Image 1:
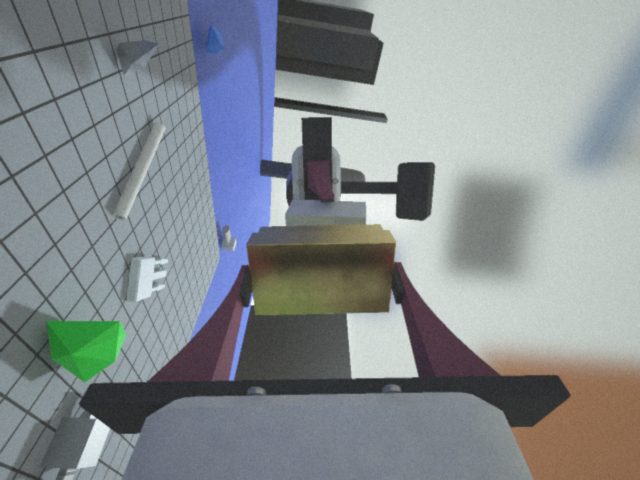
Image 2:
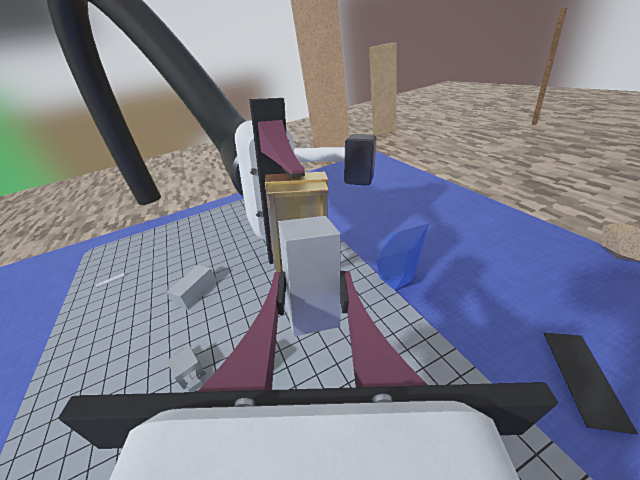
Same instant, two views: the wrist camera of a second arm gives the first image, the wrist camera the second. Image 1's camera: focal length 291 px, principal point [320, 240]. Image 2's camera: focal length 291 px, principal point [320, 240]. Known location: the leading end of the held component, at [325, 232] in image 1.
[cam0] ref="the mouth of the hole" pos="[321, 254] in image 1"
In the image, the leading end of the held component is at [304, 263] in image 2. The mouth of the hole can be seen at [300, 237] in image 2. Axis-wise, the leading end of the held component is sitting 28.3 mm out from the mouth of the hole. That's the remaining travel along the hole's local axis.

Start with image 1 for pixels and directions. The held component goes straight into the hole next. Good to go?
Not yet. Tilt the held component's back end 7.8° left and 6.9° away from the camera, pivoting on its leading end. Shift the held component 0.3 cm left. Then guide it straight in.
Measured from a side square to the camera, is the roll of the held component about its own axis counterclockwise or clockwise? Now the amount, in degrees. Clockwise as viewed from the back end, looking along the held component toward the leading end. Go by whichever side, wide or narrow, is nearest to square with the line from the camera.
Clockwise, 12.0°
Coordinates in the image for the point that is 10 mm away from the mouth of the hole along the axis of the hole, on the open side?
[321, 246]
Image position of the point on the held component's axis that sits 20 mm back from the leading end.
[328, 216]
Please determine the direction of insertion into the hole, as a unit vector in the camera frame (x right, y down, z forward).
[0.00, 0.41, -0.91]
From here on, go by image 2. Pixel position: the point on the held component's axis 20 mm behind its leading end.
[314, 286]
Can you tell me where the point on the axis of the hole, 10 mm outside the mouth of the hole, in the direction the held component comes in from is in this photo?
[301, 247]
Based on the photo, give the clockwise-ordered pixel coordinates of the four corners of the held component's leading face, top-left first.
[278, 221], [325, 215], [327, 299], [286, 307]
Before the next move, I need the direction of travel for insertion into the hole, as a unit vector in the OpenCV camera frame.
[-0.13, -0.52, 0.84]
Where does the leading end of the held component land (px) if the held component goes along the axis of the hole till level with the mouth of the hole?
[300, 233]
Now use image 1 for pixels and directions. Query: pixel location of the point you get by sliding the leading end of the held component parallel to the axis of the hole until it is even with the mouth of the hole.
[326, 254]
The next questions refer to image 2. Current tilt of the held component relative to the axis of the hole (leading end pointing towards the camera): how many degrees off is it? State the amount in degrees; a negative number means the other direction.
-7.0
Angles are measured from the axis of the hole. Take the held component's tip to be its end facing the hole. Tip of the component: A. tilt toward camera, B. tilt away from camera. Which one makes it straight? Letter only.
A
